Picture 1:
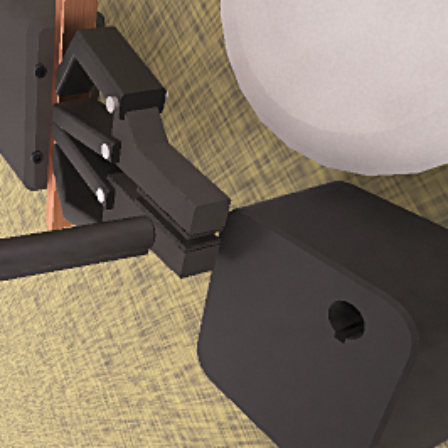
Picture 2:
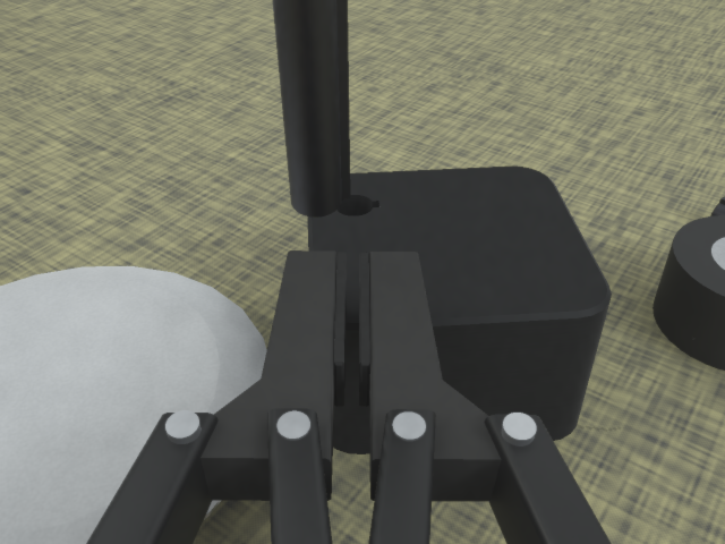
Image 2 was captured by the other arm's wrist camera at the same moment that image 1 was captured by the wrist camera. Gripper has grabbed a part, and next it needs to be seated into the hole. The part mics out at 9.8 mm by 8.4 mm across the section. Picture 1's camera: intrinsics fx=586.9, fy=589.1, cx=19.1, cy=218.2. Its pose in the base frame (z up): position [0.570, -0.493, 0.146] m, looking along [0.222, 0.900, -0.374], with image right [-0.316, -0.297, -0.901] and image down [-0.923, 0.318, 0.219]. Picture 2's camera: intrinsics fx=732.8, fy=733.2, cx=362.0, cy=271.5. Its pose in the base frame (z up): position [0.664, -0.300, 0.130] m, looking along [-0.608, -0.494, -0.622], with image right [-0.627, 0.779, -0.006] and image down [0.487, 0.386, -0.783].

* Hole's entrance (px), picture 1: [345, 320]
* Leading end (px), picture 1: [148, 231]
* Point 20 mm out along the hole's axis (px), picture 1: [279, 347]
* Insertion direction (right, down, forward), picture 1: [0.90, -0.22, 0.37]
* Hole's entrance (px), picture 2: [354, 205]
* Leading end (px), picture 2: [316, 202]
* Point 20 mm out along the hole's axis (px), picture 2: [352, 126]
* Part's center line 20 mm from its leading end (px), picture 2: [310, 99]
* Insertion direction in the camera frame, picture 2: [0.01, 0.78, 0.62]
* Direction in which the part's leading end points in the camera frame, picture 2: [0.00, 0.69, 0.73]
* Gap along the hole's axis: 26 mm
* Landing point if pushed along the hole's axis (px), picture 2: [322, 319]
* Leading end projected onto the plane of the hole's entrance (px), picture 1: [228, 209]
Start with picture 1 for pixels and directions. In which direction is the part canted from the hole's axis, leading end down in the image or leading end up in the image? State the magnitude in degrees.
Down, 6°
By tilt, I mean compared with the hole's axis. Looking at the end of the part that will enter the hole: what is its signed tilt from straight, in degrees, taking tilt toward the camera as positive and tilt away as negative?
6°
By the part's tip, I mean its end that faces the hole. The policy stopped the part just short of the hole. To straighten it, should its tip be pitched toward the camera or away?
Its tip should be pitched away from the camera.
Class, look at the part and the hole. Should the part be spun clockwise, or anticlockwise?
clockwise
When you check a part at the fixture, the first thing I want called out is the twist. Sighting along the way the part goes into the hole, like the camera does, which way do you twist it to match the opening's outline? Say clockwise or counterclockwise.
clockwise
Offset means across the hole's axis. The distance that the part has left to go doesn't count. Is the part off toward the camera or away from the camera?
away from the camera
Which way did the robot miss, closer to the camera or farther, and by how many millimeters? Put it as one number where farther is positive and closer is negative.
+21 mm
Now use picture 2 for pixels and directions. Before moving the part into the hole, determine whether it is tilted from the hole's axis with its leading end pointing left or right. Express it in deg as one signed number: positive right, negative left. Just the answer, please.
0
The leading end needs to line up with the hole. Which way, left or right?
Right
